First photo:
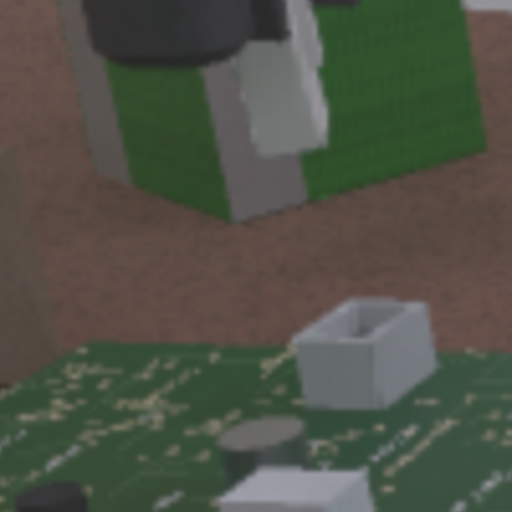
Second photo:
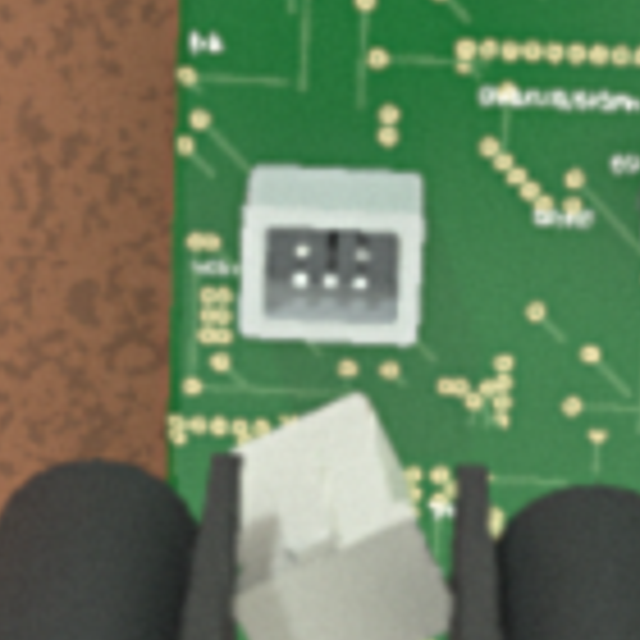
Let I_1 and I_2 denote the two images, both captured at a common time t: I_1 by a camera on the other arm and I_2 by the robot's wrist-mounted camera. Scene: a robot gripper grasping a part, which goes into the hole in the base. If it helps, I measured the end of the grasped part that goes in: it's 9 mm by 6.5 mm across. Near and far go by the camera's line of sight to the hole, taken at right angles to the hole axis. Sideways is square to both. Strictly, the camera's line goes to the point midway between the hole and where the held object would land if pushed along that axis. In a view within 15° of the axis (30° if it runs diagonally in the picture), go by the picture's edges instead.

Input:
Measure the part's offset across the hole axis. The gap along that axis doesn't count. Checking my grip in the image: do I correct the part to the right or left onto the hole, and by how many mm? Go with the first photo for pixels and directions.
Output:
Right, 2.9 mm

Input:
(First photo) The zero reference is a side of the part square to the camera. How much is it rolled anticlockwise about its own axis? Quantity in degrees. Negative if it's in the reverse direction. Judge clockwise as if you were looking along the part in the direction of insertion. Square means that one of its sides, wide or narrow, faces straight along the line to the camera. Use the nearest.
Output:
-9

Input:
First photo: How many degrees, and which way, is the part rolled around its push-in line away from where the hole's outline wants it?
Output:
27° counterclockwise.

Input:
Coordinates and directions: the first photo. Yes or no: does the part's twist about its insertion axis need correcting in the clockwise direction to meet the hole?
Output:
Yes

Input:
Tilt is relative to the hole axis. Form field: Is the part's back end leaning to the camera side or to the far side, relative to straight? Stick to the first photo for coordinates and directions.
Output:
The back end leans 6° to the camera side.

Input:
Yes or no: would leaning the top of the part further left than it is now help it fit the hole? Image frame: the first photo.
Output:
no

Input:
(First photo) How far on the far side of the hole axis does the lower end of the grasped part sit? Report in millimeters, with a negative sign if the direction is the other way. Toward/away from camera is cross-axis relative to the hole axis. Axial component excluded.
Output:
2.1

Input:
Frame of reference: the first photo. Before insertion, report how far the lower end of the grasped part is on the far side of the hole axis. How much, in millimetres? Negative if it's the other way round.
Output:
2.1

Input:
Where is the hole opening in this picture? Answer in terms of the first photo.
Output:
[360, 320]

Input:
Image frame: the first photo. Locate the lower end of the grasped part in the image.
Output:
[294, 137]

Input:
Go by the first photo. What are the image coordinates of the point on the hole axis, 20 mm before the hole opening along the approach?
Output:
[327, 150]

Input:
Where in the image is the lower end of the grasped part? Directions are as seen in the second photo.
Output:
[315, 465]

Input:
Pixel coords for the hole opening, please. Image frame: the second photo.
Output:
[330, 275]

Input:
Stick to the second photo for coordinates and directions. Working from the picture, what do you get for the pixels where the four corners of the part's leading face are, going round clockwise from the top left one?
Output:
[222, 452], [361, 388], [406, 478], [269, 541]

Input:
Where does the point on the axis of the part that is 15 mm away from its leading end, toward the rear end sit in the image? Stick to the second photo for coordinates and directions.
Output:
[341, 587]

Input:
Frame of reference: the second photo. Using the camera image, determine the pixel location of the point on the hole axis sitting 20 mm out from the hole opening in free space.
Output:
[321, 400]

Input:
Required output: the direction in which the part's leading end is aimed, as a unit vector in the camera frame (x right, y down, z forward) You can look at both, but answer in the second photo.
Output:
[-0.10, -0.30, 0.95]

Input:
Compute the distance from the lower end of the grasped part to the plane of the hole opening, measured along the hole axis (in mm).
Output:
21.4 mm

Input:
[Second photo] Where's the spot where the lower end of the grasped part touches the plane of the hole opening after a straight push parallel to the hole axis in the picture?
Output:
[325, 325]

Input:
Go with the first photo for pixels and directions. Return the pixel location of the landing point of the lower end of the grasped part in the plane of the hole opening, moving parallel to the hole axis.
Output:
[330, 319]
